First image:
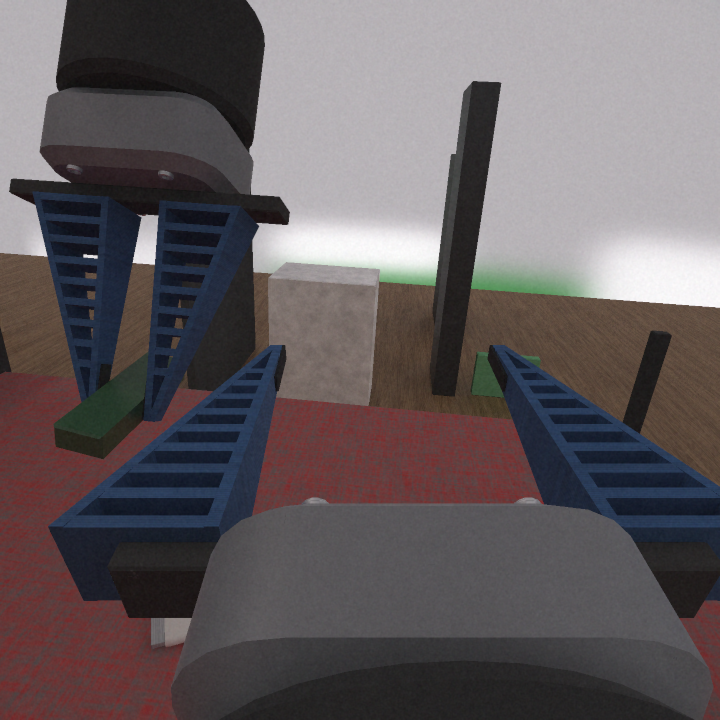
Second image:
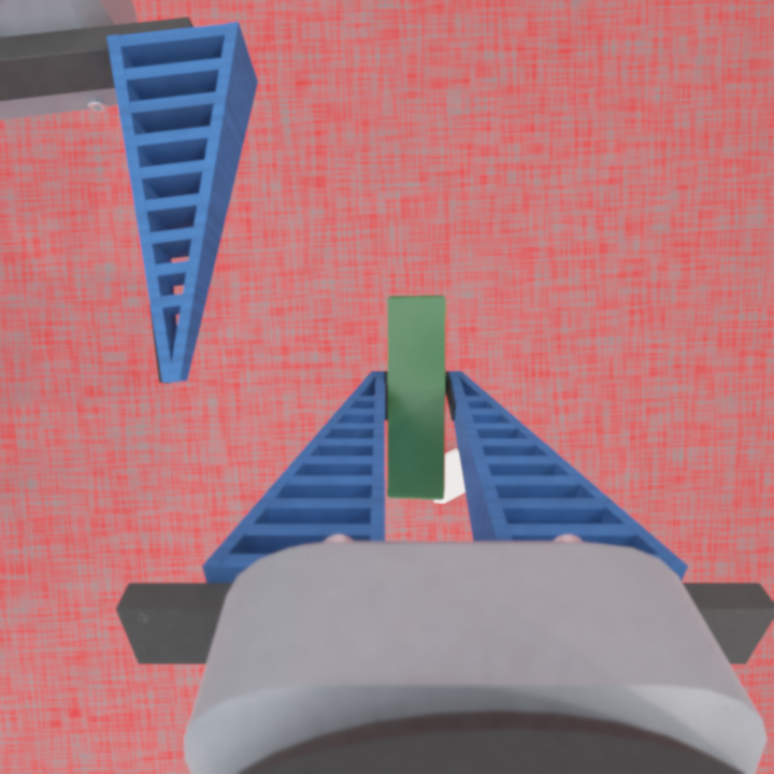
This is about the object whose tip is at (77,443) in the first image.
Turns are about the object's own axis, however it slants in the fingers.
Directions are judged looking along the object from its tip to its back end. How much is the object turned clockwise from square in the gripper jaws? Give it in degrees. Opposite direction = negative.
9
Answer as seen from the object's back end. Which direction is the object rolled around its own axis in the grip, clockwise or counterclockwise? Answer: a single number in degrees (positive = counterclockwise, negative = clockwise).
9
